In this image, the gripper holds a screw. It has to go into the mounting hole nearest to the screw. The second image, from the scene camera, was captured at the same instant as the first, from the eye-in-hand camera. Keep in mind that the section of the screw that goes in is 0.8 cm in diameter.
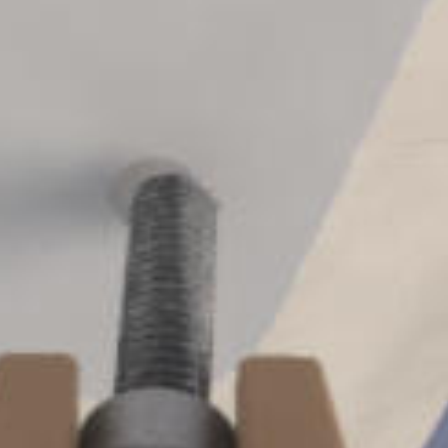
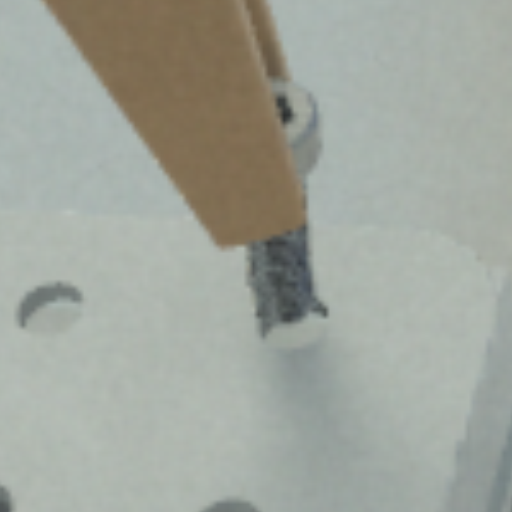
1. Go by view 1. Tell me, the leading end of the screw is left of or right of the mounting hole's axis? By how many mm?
Right, 2 mm
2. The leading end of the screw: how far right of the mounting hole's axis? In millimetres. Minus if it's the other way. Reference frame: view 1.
2
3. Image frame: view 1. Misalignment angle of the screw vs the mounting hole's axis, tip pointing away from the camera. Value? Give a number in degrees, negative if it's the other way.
-9
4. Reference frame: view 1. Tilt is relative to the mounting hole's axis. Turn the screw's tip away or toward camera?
away
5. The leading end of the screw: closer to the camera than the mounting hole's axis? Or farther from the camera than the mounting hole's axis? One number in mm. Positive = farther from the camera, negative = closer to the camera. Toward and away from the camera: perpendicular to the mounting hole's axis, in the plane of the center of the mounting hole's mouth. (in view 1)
-1
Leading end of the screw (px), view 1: [174, 202]
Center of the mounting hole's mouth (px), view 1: [156, 196]
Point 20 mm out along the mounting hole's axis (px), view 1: [150, 333]
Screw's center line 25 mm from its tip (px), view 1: [160, 417]
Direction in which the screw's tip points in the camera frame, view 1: [0.04, -0.52, 0.85]
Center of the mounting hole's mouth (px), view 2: [293, 322]
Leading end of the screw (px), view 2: [283, 302]
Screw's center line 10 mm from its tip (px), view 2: [278, 248]
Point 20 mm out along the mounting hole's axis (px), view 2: [257, 213]
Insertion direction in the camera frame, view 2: [0.31, 0.60, 0.74]
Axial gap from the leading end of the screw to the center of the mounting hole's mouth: 2 mm
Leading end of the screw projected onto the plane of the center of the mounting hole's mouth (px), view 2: [286, 312]
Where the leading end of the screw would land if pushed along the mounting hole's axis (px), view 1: [175, 190]
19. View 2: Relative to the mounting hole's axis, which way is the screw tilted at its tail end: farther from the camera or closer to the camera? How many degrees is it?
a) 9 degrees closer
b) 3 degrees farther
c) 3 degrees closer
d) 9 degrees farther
c
